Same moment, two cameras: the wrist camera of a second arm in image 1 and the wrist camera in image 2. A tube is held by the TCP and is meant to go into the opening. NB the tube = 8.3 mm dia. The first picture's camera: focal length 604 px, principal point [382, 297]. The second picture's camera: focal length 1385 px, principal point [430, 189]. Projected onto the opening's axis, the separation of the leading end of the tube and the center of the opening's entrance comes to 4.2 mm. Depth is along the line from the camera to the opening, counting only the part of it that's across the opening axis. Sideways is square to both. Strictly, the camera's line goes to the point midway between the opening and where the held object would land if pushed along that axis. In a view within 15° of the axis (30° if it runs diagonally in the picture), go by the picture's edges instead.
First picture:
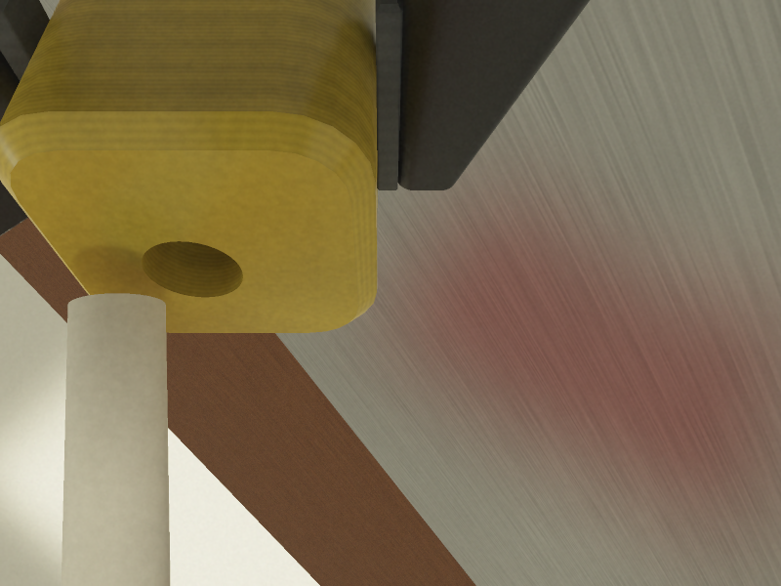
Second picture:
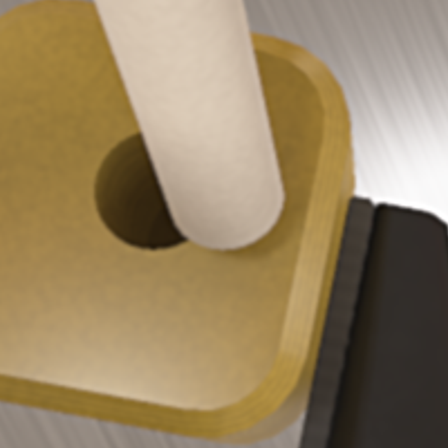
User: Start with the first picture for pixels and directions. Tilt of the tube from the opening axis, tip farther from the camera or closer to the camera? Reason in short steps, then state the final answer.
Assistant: If it were straight, the tube would be seen about 62° from end-on
It's seen about 75° from end-on
Its tail end leans 75 - 62 = 13° farther from the camera, so its tip points closer to the camera
So: Closer

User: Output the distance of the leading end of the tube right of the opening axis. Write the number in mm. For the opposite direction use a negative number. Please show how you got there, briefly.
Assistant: Tip at [118, 305], opening at [193, 271]
Gap along the axis ≈ 4.2 mm
Pushed straight in, it lands at [128, 268]
Its miss has a component of 63.8 px left
Scale that way ≈ 11.03 px/mm
Offset = 63.8 / 11.03 = 5.8 mm
So: -5.8

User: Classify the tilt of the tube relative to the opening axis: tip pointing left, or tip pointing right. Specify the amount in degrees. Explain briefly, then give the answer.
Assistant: Tip at [118, 305]
20 mm back along its center line: [117, 534]
If it were straight, that would be at [56, 533]
The difference has a component of 59.7 px right
At about 13.6 px/mm, that's 59.7 / 13.6 = 4.4 mm
Its tail end leans asin(4.4 / 20) = 13° that way, so its tip points left
So: 13° left
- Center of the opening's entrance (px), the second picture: [156, 189]
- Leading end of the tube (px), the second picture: [227, 199]
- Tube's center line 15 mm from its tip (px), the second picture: [194, 84]
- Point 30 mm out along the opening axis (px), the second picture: [70, 80]
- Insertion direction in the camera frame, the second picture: [-0.04, 0.20, 0.98]
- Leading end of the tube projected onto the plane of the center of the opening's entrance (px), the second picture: [233, 210]
